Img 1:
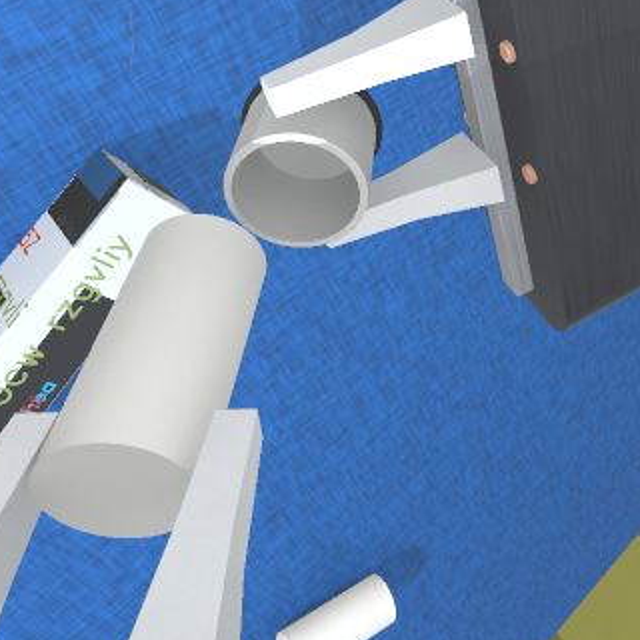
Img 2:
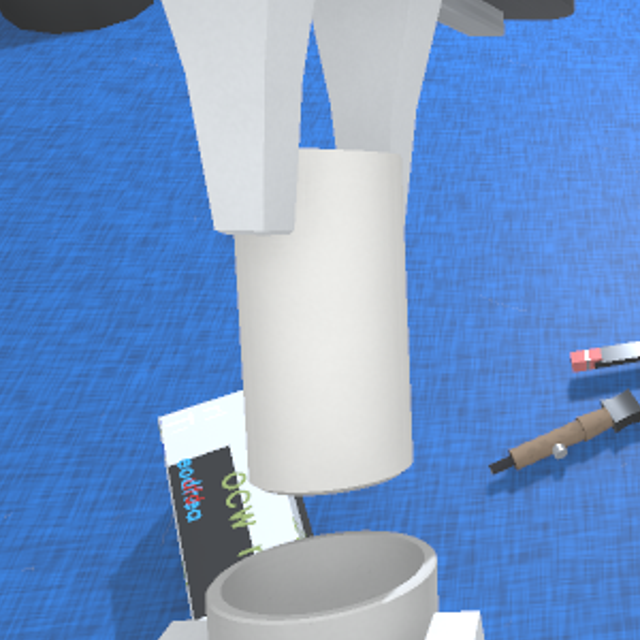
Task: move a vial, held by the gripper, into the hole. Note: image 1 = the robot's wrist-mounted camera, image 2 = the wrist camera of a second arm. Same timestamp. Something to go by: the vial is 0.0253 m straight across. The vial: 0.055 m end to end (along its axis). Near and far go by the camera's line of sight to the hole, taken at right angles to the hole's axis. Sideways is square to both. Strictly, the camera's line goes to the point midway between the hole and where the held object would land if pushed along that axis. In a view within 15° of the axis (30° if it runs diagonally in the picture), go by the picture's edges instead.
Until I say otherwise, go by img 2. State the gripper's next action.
Shift the vial 1.6 mm to the left and 21.2 mm nearer to the camera. Then push it straight in.
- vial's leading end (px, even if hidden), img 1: (206, 256)
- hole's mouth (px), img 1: (296, 193)
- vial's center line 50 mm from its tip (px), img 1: (127, 465)
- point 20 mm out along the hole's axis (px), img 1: (281, 254)
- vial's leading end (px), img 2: (334, 473)
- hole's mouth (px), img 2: (327, 570)
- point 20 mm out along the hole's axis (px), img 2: (321, 442)
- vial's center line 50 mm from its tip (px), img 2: (320, 182)
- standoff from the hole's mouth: 8.3 mm
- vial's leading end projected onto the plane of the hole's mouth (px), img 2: (336, 519)
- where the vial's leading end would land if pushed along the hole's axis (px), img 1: (215, 231)

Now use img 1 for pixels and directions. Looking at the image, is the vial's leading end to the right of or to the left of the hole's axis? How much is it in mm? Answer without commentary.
left, 13.9 mm

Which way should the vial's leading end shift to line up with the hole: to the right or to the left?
right
